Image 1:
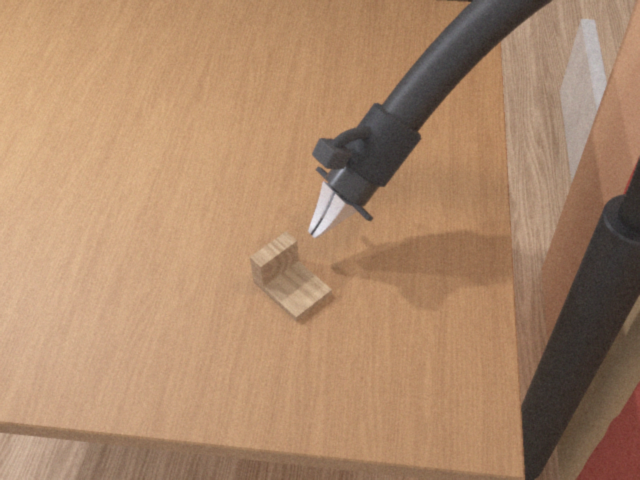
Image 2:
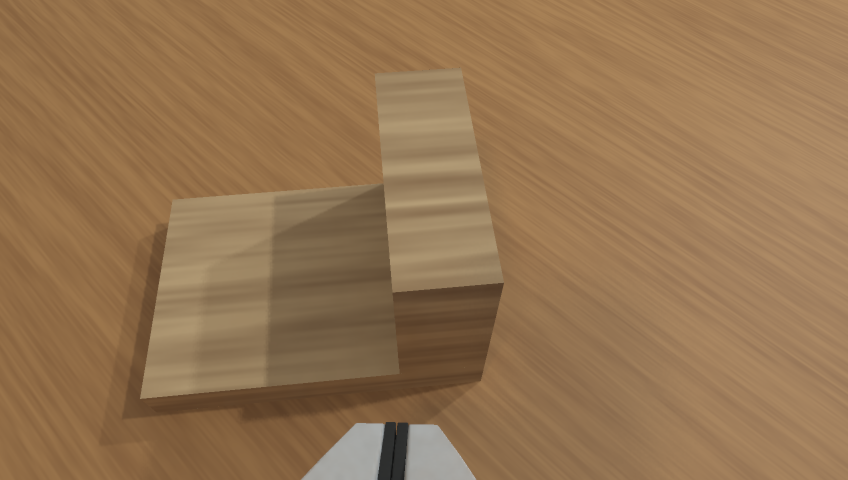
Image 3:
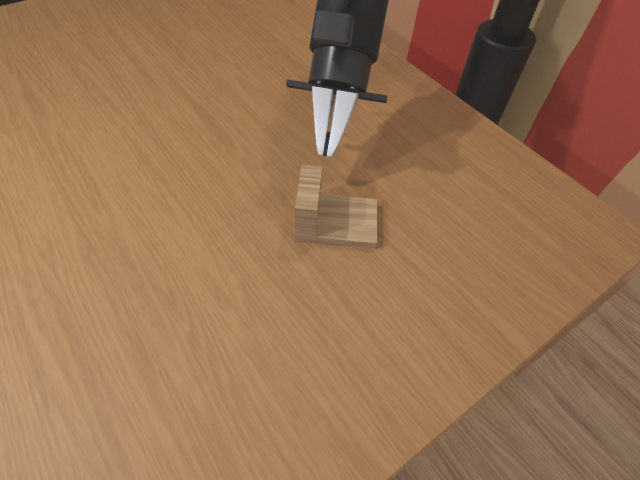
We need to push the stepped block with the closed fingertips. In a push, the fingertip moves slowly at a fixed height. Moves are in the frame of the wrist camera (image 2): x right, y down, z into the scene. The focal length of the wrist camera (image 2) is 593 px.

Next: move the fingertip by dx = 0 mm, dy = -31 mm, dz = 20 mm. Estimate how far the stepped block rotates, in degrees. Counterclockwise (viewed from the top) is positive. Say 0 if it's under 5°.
7
